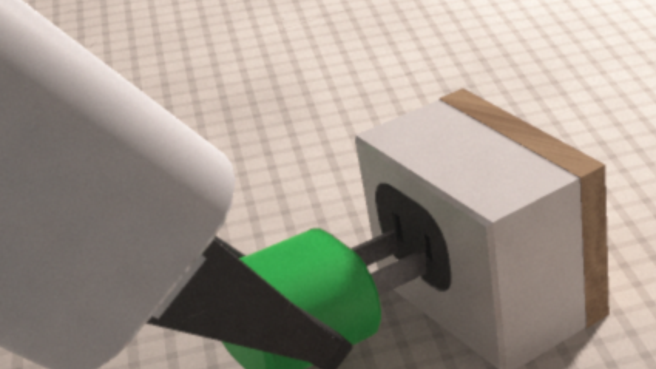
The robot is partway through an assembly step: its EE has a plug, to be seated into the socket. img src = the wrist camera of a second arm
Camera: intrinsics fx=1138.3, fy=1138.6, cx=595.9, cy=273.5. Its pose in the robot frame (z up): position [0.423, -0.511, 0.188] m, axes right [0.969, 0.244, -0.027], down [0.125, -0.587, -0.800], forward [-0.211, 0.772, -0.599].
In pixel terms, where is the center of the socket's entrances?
(412,237)

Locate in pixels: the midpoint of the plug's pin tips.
(410,250)

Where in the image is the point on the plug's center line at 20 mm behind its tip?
(342,281)

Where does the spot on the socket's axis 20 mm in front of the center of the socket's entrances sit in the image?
(344,271)

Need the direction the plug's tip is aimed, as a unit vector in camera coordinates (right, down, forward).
[0.74, -0.39, 0.55]

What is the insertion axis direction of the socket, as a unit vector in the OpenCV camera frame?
[0.73, -0.42, 0.53]

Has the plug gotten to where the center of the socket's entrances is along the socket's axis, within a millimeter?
yes

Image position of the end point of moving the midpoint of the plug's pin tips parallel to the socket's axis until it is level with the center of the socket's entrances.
(411,250)

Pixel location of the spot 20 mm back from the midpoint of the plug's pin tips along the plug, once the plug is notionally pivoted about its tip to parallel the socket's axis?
(343,284)

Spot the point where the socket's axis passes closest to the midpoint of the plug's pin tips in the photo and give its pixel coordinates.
(411,237)

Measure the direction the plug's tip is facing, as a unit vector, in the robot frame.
[0.55, 0.83, -0.04]

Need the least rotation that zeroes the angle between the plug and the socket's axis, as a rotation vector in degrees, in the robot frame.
[2, -1, 1]

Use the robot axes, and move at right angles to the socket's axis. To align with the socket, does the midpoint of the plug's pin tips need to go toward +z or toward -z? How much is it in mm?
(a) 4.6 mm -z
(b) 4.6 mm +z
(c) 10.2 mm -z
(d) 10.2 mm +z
b

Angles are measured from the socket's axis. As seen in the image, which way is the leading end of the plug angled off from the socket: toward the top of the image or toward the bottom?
bottom

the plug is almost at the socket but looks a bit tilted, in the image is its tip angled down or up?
its tip is angled down.

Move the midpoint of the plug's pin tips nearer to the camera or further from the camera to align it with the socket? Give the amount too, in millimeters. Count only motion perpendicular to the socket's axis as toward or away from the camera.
nearer, 3.8 mm

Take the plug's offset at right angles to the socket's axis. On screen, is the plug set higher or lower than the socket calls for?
lower

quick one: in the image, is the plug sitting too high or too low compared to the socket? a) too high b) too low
b
